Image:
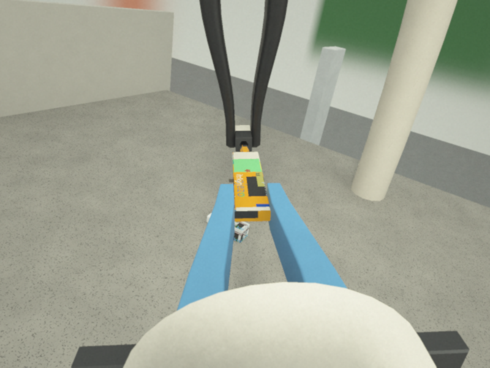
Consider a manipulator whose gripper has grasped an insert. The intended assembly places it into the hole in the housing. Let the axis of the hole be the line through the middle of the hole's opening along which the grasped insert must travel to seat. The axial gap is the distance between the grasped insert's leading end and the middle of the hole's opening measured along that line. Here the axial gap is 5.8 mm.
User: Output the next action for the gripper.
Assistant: It's lined up and straight, so guide it straight in.
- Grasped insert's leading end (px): [244, 148]
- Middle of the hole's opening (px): [243, 144]
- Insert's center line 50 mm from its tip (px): [249, 189]
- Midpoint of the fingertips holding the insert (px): [250, 197]
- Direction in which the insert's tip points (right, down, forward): [-0.05, -0.48, 0.87]
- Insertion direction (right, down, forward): [-0.05, -0.48, 0.88]
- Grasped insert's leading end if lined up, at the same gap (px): [244, 148]
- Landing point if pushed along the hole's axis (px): [243, 144]
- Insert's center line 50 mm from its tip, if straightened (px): [249, 189]
